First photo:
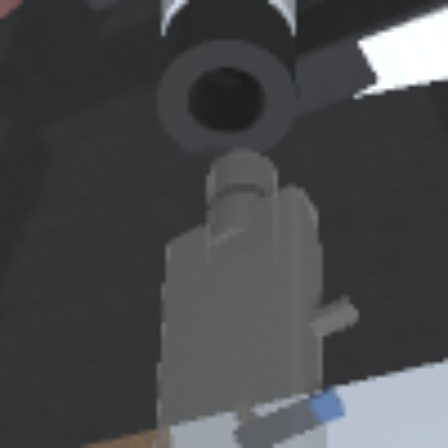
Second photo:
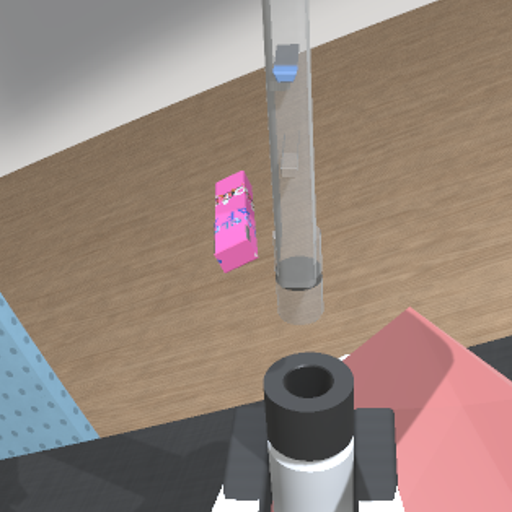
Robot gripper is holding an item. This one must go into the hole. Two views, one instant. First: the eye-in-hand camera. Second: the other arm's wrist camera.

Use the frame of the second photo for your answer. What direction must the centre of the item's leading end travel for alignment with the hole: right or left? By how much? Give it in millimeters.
Right, 0.6 mm

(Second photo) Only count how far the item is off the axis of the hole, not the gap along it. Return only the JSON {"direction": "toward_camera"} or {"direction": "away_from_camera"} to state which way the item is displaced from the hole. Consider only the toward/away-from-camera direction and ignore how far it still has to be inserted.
{"direction": "toward_camera"}

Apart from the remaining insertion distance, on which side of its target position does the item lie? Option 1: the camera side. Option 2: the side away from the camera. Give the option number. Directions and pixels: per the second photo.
1
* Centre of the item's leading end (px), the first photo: (243, 177)
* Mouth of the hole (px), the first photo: (226, 101)
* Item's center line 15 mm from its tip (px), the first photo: (241, 300)
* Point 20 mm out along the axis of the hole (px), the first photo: (222, 250)
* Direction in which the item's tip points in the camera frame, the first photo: [-0.02, -0.59, 0.80]
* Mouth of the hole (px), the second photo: (308, 380)
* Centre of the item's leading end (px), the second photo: (300, 311)
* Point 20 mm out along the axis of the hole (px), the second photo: (303, 234)
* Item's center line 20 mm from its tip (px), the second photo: (292, 144)
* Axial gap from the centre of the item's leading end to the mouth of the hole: 11.0 mm
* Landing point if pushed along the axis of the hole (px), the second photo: (303, 388)
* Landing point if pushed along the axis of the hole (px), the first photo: (244, 99)
